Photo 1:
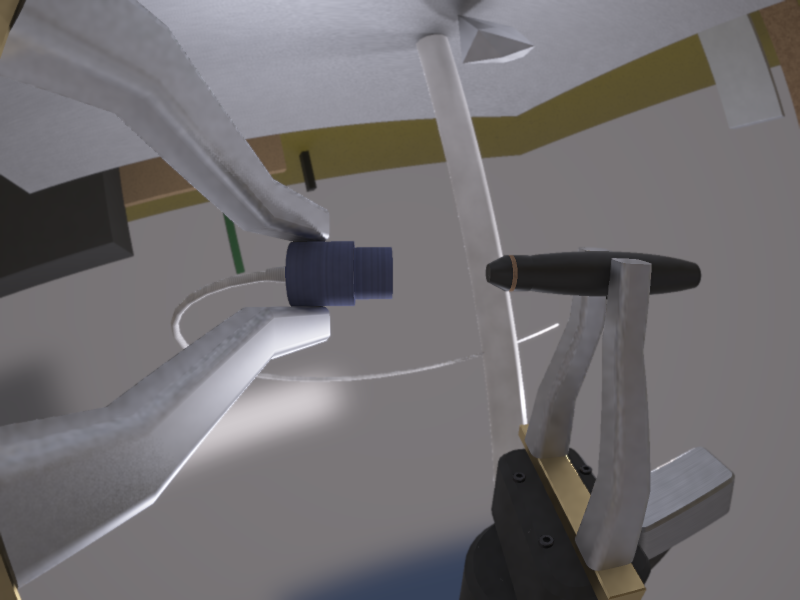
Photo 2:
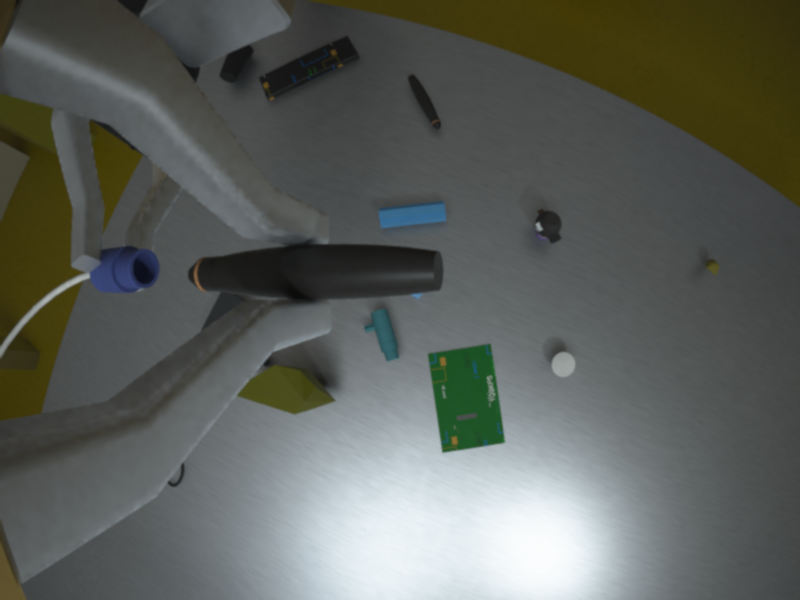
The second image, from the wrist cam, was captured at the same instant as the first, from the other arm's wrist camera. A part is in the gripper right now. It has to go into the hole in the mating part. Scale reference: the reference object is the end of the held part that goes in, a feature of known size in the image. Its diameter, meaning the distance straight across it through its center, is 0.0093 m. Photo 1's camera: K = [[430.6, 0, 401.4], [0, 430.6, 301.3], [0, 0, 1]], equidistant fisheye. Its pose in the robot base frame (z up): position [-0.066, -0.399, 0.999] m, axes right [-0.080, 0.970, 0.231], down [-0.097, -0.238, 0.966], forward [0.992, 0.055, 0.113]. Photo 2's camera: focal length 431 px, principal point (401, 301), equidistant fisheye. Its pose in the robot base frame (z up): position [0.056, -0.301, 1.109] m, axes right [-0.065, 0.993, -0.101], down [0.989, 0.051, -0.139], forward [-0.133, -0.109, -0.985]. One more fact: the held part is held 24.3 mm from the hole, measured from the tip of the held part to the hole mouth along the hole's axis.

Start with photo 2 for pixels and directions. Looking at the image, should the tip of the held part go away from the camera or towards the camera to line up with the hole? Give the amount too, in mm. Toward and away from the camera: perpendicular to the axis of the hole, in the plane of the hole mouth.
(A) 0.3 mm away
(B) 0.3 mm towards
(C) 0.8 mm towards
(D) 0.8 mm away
D

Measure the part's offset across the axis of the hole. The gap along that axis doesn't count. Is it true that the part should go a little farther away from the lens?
Yes

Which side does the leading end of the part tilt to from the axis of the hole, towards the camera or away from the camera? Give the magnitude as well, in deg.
0°

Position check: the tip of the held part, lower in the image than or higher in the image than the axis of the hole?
lower
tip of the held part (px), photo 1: (488, 273)
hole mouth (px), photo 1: (391, 272)
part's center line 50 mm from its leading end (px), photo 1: (649, 274)
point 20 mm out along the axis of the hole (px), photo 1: (473, 272)
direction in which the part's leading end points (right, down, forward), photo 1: [-1.00, 0.01, -0.08]
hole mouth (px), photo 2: (145, 268)
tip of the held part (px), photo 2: (193, 274)
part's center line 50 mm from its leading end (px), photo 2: (355, 271)
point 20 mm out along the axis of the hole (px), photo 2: (185, 266)
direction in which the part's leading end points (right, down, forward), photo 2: [-0.94, -0.02, 0.33]
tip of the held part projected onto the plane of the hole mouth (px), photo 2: (143, 276)
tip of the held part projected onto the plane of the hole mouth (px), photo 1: (391, 273)
